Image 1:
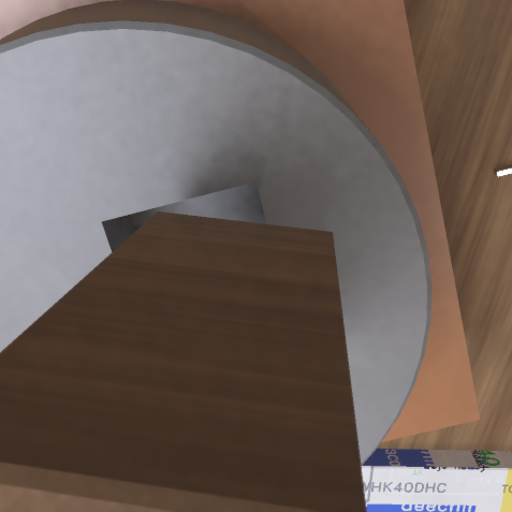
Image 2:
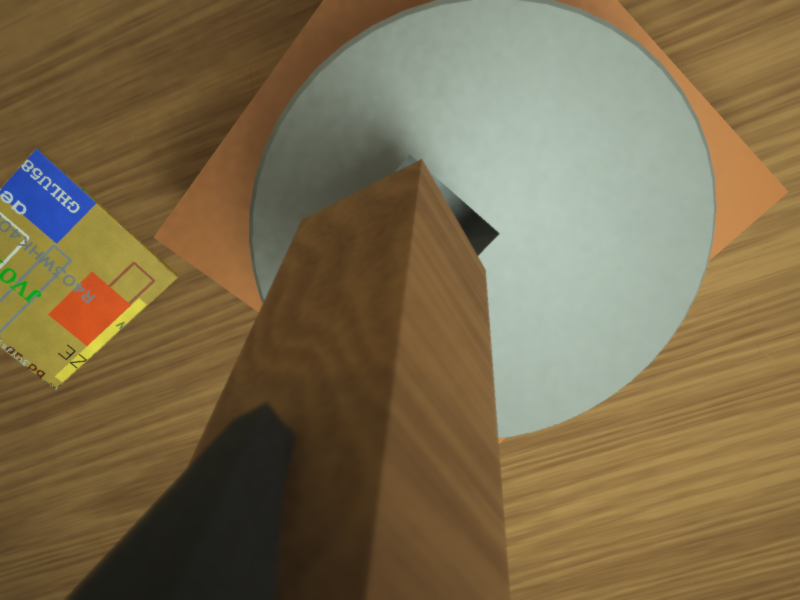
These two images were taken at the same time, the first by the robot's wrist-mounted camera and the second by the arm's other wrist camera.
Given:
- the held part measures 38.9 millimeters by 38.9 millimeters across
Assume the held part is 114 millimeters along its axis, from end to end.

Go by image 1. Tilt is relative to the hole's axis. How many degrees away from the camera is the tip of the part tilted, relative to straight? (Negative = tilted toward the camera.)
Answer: 11.3°
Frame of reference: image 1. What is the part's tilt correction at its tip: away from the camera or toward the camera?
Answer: The tip needs 11.3° toward the camera.
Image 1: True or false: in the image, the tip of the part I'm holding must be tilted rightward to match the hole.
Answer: False
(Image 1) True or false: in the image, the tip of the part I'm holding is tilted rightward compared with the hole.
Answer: True
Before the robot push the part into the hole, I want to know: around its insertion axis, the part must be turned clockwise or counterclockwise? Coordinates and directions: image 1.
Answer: Counterclockwise
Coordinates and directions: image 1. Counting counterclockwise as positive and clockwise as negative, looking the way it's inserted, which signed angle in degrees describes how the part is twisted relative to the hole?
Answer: -19.9°
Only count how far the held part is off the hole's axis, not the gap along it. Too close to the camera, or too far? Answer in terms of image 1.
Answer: Too close.
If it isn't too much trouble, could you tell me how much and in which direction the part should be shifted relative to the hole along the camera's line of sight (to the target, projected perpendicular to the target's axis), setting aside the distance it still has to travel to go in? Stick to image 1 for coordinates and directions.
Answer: 1.6 mm away from the camera
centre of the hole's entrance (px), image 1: (199, 272)
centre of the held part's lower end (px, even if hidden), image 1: (236, 304)
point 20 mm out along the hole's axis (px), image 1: (199, 309)
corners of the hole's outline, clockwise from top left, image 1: (101, 221), (255, 181), (292, 319), (147, 355)
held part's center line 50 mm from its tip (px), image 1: (206, 393)
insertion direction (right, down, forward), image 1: [-0.02, -0.33, 0.94]
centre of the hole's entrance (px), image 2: (415, 239)
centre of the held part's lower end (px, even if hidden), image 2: (395, 243)
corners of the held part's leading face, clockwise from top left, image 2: (308, 219), (420, 162), (480, 266), (375, 309)
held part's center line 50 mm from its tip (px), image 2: (375, 362)
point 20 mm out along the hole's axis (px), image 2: (416, 260)
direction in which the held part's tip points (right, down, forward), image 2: [0.08, -0.59, 0.80]
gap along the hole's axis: 21.1 mm
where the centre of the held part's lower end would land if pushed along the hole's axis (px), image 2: (396, 222)
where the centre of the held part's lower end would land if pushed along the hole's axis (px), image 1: (232, 264)
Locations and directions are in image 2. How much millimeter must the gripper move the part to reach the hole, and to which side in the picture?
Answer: 6.2 mm to the right
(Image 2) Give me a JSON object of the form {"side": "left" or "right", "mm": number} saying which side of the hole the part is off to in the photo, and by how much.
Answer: {"side": "left", "mm": 6.2}
